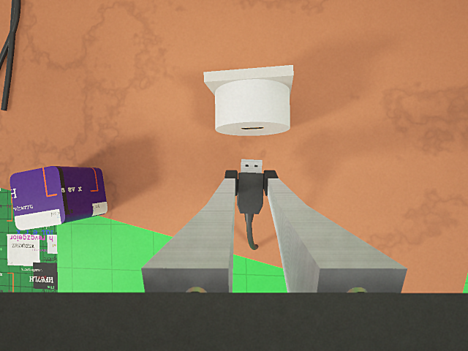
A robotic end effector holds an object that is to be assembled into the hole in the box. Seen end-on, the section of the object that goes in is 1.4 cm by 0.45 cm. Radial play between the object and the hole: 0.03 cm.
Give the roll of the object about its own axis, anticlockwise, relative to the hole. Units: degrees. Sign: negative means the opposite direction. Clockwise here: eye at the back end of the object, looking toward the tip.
-9
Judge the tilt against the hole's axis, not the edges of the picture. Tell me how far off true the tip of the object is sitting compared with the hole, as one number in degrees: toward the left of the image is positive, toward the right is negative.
-3°
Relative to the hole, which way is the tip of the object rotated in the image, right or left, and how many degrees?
Right, 3 degrees
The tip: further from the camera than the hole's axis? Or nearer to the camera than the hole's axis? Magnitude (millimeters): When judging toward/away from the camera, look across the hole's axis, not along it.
Can't tell exactly from this view: probably between 3.0 mm nearer and 13.0 mm further. A closer look or another angle would help.
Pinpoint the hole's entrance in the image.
[252, 128]
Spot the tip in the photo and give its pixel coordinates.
[251, 159]
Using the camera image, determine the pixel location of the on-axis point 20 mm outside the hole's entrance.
[252, 157]
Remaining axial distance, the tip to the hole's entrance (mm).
21.4 mm
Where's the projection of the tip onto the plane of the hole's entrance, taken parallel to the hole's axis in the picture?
[251, 128]
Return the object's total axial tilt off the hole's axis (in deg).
3 degrees
